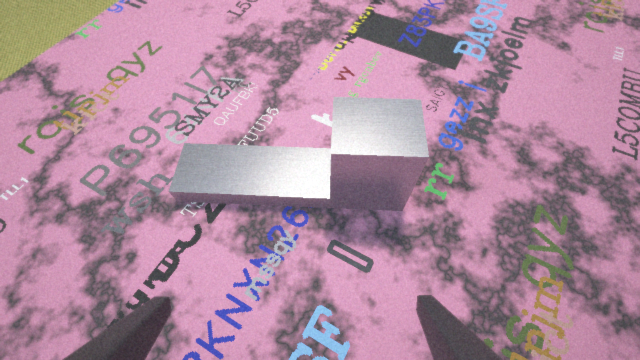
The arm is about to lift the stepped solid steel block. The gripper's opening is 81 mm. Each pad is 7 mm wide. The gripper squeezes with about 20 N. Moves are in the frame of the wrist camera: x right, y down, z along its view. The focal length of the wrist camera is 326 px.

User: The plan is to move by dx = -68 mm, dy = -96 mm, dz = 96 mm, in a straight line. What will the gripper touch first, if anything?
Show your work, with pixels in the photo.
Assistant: Path of the gripper's tip: (293, 303) to (196, 91)
Height above the table: 92 mm to 58 mm
Nothing is in the way.
Answer: Nothing
